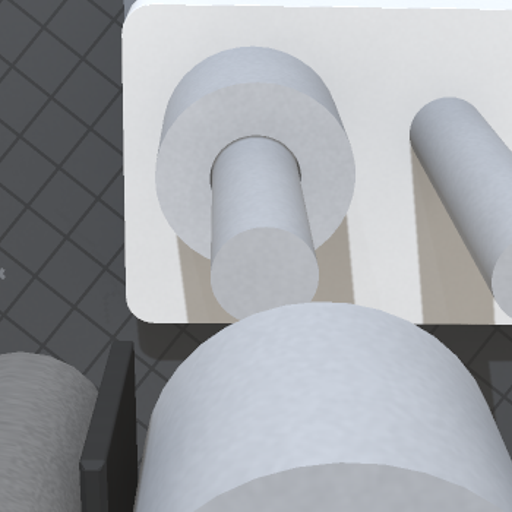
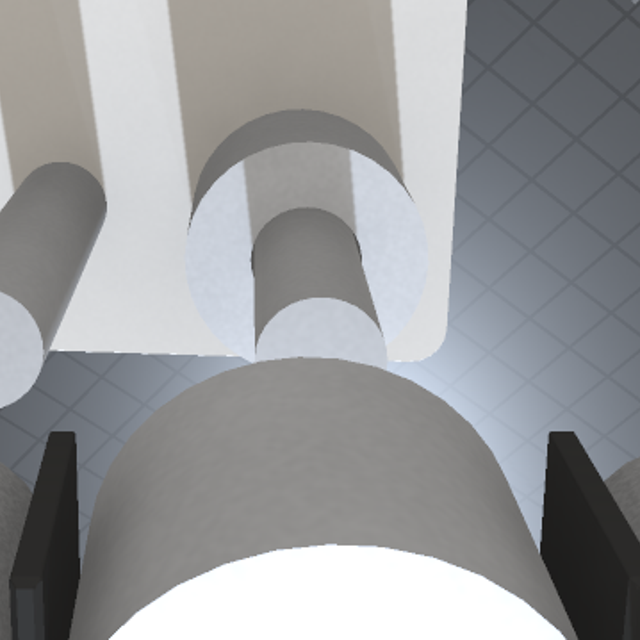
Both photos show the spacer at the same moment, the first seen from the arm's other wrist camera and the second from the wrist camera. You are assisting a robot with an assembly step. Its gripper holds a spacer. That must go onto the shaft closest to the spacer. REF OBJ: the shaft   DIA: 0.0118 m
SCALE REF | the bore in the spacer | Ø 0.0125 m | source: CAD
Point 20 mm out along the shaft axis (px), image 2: (337, 472)
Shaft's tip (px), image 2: (321, 360)
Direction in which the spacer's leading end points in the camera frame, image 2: [0.00, -0.23, 0.97]
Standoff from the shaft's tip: 30.0 mm
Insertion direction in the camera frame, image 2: [0.03, -0.19, 0.98]
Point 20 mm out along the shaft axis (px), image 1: (275, 386)
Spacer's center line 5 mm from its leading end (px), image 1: (324, 503)
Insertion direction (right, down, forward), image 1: [-0.03, -0.28, 0.96]
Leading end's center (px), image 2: (303, 552)
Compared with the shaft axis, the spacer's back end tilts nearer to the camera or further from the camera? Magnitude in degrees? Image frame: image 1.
3° nearer
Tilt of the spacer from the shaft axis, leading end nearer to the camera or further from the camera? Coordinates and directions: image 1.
Further
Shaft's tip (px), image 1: (264, 276)
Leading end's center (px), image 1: (319, 460)
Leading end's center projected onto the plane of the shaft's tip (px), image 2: (287, 361)
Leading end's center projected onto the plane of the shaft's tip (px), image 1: (291, 275)
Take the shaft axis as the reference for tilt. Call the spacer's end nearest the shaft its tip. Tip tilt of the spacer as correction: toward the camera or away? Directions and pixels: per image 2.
As correction, the tip should be tilted 3° away from the camera.
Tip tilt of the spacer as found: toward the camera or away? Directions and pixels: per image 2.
As found, the tip is tilted 3° toward the camera.
